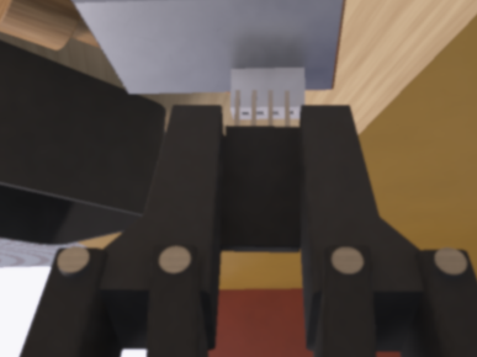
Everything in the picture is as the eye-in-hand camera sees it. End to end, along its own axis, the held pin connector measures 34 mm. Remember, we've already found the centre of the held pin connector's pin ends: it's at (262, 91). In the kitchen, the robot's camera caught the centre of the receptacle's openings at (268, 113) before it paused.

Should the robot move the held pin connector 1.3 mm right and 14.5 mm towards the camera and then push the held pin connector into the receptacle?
No. That move goes the wrong way. Tilt the held pin connector's tail end 4° away from the camera, pivoting on its leading end. Turn it 3° counterclockwise, as seen from its tail end. Shift the held pin connector 1.3 mm right and 14.5 mm away from the camera. Then push it straight in.
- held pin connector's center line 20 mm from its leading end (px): (261, 178)
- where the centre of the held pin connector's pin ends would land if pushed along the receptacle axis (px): (262, 86)
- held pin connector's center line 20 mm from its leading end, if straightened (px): (261, 181)
